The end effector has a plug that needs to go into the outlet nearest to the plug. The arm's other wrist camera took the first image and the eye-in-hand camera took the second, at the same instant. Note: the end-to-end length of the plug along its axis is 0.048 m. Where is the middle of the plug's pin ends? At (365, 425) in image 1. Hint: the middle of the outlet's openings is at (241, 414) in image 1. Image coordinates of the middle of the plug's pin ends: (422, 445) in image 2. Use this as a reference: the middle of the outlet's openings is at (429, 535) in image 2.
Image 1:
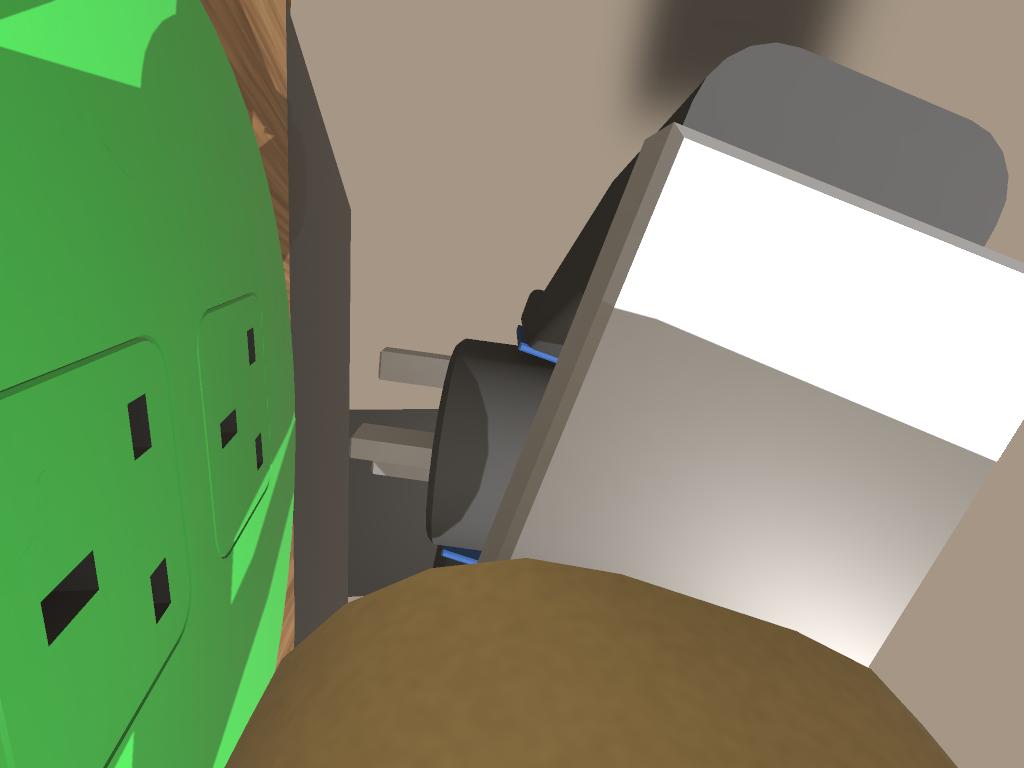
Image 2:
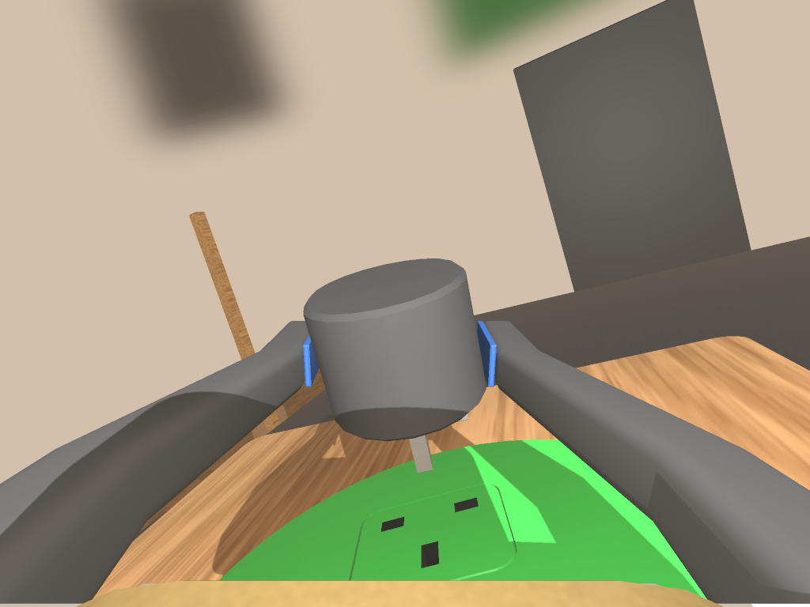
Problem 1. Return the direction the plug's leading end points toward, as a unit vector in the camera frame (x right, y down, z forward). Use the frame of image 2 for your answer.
[0.22, 0.93, 0.29]
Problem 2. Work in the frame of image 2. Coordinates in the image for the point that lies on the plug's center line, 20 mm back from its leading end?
(406, 382)
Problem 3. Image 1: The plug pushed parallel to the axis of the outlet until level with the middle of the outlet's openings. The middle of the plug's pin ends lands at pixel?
(253, 427)
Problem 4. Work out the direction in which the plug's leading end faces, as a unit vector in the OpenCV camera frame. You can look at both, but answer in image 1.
[-0.99, -0.14, 0.01]
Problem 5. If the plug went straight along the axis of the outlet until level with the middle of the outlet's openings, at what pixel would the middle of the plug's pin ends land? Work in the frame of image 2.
(445, 516)
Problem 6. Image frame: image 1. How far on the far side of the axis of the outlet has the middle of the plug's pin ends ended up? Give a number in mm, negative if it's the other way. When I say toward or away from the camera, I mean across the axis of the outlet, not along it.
8
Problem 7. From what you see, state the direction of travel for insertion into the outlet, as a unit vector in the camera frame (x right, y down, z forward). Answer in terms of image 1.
[-0.99, 0.00, -0.15]
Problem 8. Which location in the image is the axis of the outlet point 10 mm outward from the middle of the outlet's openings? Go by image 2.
(418, 501)
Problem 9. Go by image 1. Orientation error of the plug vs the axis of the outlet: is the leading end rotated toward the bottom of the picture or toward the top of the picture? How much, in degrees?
8° up
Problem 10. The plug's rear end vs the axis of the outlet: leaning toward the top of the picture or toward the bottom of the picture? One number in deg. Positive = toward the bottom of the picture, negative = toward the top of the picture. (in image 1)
8
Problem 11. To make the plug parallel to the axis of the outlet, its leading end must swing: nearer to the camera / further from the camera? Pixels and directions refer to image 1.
Nearer
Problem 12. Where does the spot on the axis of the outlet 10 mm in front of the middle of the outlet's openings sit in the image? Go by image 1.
(297, 414)
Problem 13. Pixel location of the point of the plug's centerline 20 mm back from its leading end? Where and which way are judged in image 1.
(462, 439)
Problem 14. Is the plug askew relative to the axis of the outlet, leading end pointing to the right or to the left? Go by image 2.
Left
